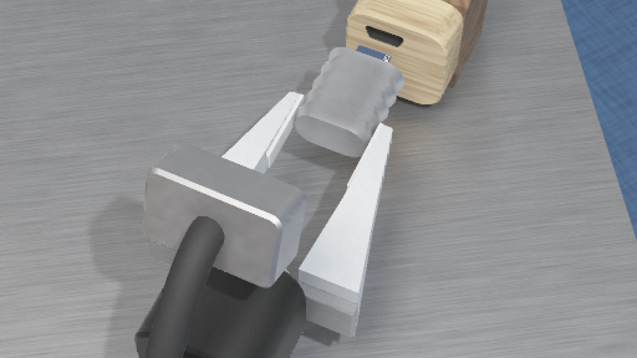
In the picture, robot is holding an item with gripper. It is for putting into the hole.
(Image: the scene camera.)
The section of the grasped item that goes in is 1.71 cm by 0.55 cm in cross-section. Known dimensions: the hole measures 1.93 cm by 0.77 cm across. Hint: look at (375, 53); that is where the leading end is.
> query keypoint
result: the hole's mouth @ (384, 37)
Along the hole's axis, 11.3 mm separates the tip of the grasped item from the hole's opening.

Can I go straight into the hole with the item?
Yes. It's lined up and straight, so guide it straight in.
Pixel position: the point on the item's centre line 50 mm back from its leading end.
(332, 131)
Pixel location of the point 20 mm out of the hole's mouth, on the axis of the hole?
(367, 66)
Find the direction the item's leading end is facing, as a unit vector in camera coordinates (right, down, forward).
[0.43, -0.78, 0.46]
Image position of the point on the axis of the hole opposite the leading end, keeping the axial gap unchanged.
(375, 53)
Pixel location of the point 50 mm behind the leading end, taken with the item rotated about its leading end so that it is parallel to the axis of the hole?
(332, 131)
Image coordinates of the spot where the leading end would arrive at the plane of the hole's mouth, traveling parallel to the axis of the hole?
(384, 37)
